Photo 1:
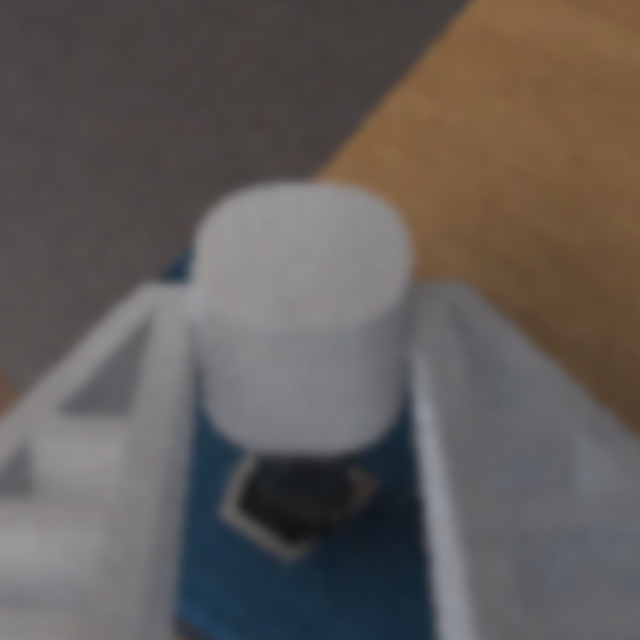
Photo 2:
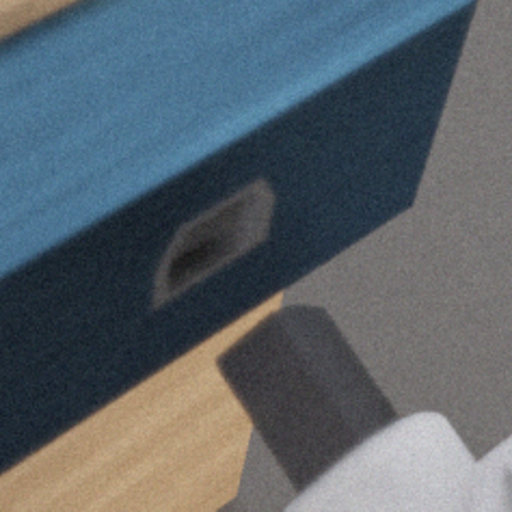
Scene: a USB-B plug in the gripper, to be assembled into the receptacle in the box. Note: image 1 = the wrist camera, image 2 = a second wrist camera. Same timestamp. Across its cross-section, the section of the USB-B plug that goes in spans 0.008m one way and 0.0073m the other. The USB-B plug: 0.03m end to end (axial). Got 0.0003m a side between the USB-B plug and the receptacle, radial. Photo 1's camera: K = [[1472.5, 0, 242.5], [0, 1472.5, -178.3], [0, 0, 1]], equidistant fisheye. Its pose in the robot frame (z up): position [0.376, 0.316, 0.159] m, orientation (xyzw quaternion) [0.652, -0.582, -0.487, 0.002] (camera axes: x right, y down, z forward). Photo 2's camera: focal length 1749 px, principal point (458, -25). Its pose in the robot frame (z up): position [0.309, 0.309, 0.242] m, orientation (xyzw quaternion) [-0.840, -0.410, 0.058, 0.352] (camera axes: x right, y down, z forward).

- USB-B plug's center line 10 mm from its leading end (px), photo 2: (338, 449)
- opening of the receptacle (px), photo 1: (291, 494)
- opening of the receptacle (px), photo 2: (215, 239)
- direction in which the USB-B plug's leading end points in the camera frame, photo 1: [0.04, 0.77, 0.64]
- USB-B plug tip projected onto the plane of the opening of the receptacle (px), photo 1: (315, 493)
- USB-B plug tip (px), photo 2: (262, 336)

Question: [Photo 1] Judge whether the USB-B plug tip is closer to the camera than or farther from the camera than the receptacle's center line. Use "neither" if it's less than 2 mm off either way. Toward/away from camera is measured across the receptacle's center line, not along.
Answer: neither
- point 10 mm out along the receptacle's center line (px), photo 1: (275, 446)
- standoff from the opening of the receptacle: 8 mm

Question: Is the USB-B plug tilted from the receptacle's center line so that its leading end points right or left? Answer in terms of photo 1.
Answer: left
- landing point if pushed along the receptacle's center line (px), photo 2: (197, 258)
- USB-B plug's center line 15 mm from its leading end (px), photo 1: (303, 365)

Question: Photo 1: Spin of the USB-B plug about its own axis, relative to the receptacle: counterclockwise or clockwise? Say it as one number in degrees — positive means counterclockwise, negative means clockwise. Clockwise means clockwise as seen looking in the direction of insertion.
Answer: 39

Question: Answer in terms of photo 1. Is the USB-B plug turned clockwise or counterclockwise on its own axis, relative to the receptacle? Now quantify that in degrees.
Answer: 39 degrees counterclockwise
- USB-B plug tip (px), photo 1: (304, 454)
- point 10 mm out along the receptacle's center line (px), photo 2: (298, 335)
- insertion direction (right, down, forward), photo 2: [-0.66, -0.65, 0.39]
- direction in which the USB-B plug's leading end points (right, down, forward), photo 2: [-0.58, -0.73, 0.37]
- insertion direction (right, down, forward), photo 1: [0.15, 0.76, 0.64]
